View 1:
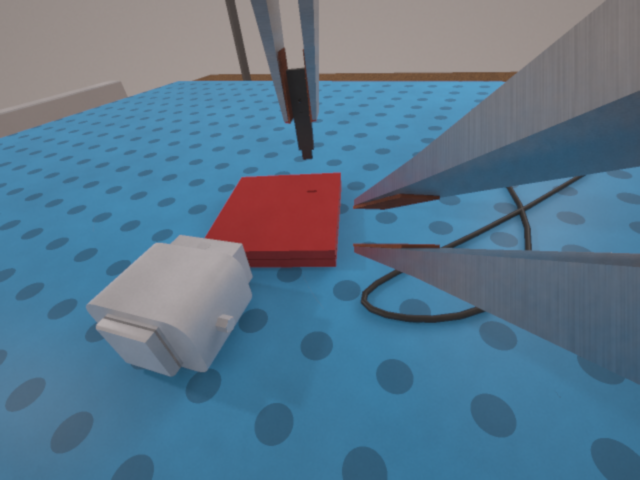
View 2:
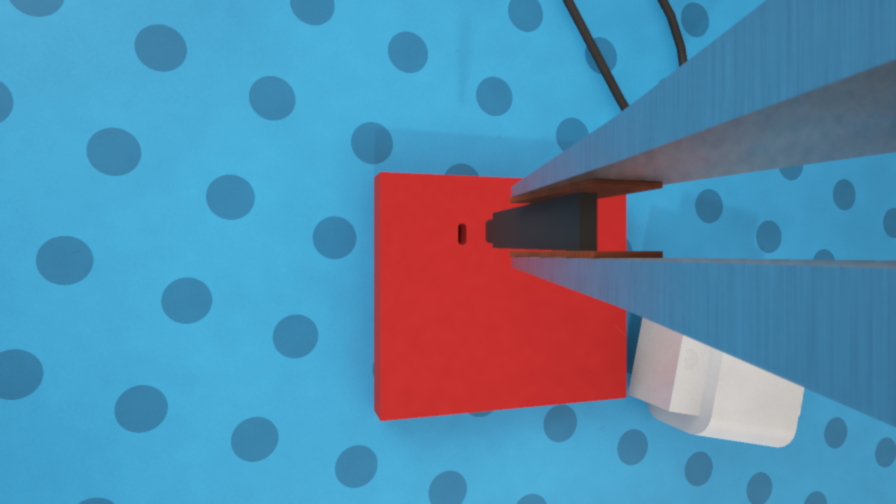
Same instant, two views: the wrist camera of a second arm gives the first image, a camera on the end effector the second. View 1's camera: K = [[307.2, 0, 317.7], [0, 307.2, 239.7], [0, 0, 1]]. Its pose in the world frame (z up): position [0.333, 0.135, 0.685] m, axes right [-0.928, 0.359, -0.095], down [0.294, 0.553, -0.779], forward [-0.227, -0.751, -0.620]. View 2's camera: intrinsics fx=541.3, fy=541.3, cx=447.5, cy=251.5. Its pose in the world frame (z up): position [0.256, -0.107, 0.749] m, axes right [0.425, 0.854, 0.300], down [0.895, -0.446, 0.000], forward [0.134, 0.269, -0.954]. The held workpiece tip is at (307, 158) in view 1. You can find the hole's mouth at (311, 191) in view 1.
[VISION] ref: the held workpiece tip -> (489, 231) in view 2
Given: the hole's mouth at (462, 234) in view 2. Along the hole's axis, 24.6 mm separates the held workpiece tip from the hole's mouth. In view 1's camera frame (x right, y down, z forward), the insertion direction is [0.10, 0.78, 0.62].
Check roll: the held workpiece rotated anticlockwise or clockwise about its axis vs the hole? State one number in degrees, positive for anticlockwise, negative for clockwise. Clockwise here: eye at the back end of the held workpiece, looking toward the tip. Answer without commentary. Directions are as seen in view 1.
0
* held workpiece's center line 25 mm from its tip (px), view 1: (303, 120)
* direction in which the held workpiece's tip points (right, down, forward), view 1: [0.10, 0.78, 0.62]
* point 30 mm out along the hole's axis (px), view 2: (496, 230)
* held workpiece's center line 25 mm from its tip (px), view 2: (526, 227)
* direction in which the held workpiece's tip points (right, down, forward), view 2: [-0.30, 0.00, 0.95]
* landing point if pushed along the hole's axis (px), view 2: (462, 234)
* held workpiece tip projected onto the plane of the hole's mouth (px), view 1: (311, 191)
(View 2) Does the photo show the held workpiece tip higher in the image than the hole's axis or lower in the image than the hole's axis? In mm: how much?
0 mm
